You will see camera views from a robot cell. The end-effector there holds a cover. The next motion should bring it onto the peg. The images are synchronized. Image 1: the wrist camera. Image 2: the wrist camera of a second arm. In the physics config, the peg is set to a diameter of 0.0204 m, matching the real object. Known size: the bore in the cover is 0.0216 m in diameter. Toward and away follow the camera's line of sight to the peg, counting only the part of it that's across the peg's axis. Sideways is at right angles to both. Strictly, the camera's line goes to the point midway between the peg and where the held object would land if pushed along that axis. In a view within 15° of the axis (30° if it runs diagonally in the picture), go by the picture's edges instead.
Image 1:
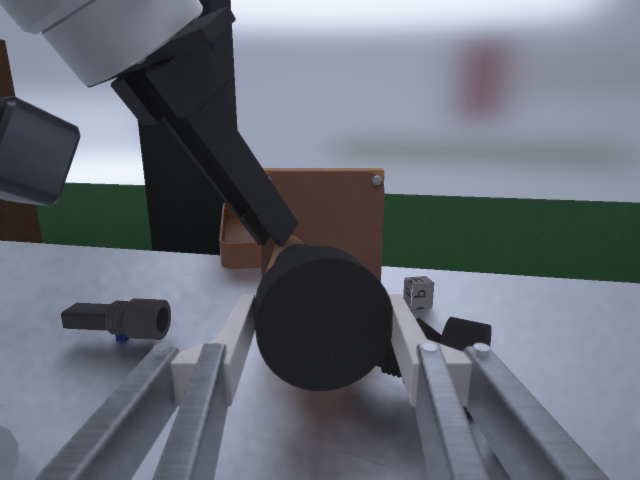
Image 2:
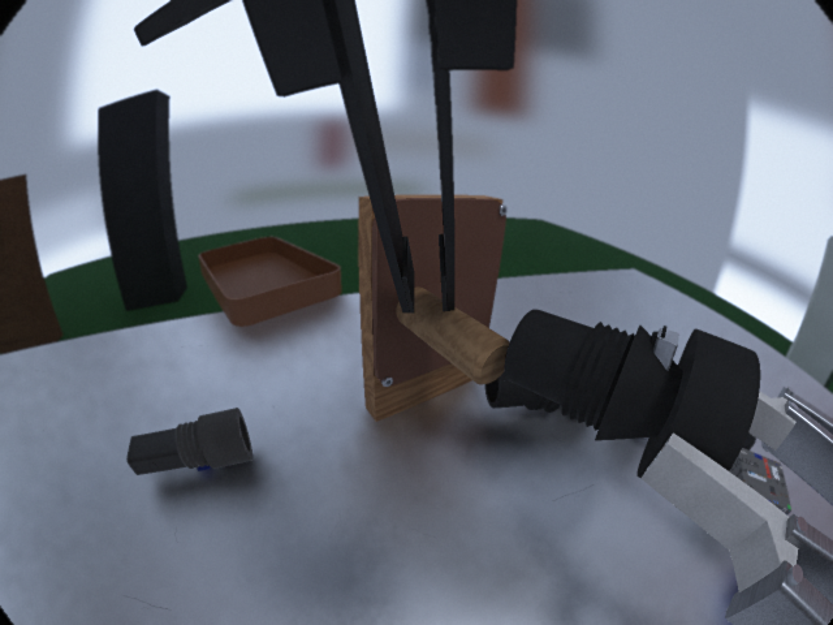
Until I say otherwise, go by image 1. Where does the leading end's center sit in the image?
[299, 270]

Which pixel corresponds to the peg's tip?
[282, 280]

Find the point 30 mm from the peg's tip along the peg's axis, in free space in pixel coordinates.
[277, 303]

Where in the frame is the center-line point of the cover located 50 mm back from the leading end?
[314, 300]

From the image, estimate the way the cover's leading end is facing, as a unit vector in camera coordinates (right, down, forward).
[-0.17, -0.19, 0.97]

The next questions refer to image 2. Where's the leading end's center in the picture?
[524, 345]

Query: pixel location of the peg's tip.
[496, 364]

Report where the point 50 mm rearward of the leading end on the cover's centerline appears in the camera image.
[649, 395]

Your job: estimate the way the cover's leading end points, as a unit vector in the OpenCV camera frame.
[-0.70, -0.30, 0.65]

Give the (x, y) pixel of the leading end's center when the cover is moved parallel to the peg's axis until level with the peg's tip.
[516, 340]

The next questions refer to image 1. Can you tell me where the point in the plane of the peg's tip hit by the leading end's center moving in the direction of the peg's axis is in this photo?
[300, 267]

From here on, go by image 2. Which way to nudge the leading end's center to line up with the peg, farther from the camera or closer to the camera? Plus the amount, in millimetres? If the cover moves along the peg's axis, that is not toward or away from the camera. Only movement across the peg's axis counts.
closer, 3.2 mm

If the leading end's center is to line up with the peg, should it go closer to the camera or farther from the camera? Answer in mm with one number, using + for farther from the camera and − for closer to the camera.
-3.2

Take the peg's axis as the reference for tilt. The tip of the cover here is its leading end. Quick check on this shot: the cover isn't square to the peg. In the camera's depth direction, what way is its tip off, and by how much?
Toward the camera, 4.7°

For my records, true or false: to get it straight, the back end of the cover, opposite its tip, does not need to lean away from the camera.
True

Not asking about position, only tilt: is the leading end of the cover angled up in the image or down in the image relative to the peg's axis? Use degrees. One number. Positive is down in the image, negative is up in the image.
9.8

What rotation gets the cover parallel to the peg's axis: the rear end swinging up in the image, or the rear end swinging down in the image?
down

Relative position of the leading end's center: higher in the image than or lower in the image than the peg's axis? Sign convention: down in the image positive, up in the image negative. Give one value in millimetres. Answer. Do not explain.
-11.8

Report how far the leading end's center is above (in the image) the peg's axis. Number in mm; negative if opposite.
11.8
